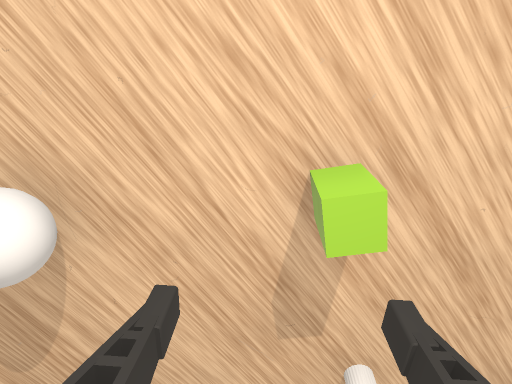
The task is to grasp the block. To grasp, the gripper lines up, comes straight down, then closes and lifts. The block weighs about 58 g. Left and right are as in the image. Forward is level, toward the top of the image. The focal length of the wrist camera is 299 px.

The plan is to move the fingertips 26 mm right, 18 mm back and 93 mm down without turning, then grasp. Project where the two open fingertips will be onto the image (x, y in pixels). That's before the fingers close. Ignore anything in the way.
(254, 228) and (370, 235)

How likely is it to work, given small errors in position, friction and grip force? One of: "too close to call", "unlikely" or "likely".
unlikely
